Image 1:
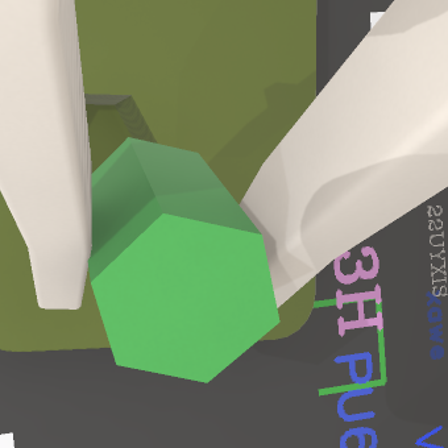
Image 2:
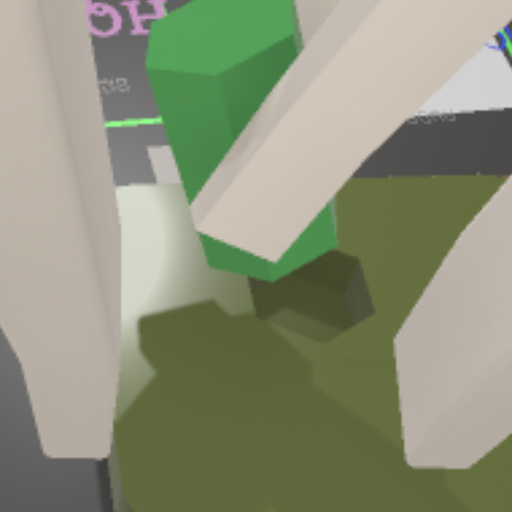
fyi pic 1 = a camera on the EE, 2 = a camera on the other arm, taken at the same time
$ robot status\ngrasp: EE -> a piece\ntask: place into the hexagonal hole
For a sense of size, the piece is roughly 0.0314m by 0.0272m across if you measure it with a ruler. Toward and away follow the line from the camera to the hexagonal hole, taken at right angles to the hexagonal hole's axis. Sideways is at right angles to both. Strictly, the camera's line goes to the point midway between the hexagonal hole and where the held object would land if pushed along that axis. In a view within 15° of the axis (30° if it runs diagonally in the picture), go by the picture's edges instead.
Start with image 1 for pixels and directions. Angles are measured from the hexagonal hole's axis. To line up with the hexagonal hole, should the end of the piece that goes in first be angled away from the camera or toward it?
toward
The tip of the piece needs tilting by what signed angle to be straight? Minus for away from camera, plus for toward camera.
+17.7°
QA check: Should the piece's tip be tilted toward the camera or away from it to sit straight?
The tip should be tilted 17.7° toward the camera.
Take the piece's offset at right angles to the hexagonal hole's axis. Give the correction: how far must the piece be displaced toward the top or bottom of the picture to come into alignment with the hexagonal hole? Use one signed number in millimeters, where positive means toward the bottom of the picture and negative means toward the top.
-14.8 mm
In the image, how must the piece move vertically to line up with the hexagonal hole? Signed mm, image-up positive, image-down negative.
+14.8 mm
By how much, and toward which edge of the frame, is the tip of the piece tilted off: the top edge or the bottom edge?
17.0° toward the top edge
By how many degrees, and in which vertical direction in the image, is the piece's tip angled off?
17.0° up
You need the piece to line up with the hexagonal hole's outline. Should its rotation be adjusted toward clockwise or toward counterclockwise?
It should be adjusted toward counterclockwise.
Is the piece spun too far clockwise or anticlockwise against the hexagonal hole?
clockwise
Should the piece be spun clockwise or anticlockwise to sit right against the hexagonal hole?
anticlockwise
